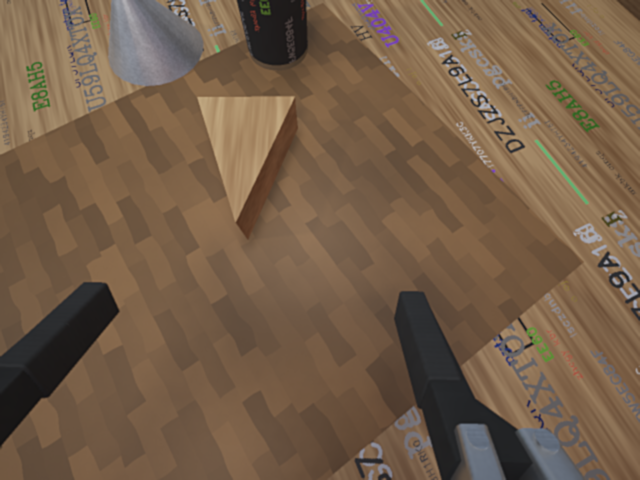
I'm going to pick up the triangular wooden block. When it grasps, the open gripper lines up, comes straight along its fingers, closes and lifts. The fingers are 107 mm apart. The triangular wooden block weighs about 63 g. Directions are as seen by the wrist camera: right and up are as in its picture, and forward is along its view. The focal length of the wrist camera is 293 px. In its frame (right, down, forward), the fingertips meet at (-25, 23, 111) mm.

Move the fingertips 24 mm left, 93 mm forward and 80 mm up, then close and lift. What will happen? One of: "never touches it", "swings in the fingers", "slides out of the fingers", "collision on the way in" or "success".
success
